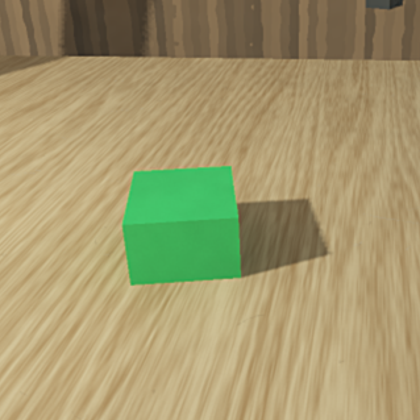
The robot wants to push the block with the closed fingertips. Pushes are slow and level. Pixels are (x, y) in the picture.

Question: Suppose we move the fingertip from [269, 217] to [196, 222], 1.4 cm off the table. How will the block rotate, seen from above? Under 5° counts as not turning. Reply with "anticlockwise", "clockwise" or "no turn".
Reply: no turn
